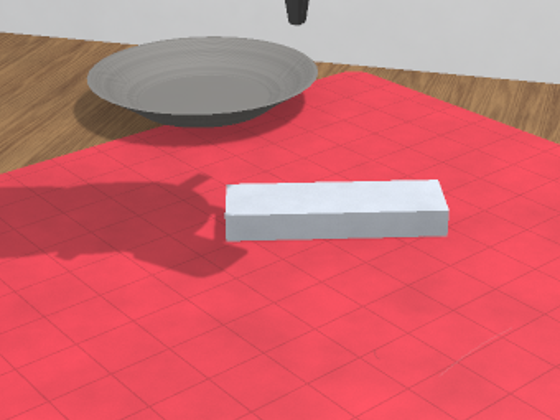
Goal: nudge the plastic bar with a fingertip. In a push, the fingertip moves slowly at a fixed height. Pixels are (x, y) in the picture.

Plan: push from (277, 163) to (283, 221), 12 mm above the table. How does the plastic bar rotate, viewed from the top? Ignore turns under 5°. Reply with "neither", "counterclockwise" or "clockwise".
counterclockwise
